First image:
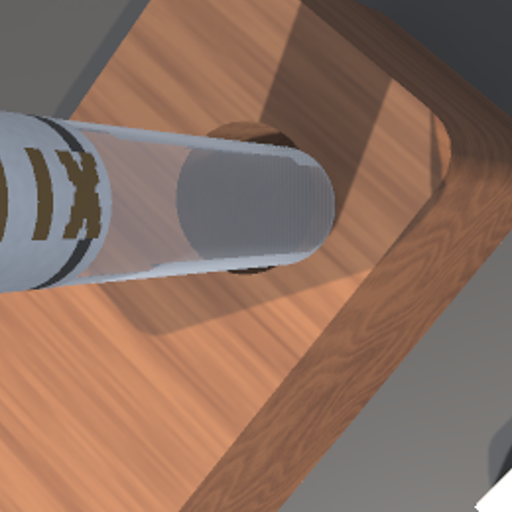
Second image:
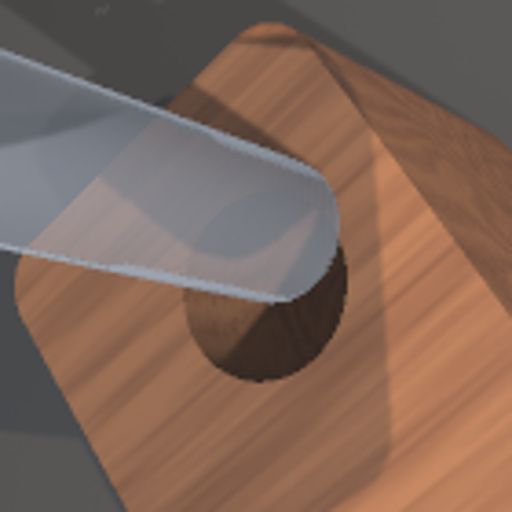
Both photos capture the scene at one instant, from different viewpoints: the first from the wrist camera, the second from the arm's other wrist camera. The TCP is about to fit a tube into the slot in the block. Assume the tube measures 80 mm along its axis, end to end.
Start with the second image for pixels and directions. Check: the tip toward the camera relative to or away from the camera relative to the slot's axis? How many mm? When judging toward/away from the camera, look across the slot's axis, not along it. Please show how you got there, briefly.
The second image: tip at (282, 232), slot at (262, 286)
The first image: tip at (284, 205), slot at (243, 198)
Let g be the gap along the axis, d the offset away from the second image's camera, and s the offset downward in the second image
s ≈ -4.4 mm
In the second image it looks -0.6 mm out along the axis: 0.52 g + 0.85 d + 0.03 s = -0.6
In the first image it looks 0.6 mm across the axis (down is positive): -1.0 d - 0.01 s = 0.6
Solving: g = 0.0 mm, d = -0.6 mm
Answer: Toward, 0.6 mm
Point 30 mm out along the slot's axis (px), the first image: (65, 193)
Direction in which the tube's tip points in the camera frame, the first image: [0.39, -0.02, 0.92]
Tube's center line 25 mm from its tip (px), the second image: (81, 174)
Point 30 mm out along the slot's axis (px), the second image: (6, 229)
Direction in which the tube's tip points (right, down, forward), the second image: [0.55, 0.21, 0.81]
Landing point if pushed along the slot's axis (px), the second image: (283, 232)
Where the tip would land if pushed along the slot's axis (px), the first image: (285, 205)
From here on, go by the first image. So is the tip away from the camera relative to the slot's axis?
No
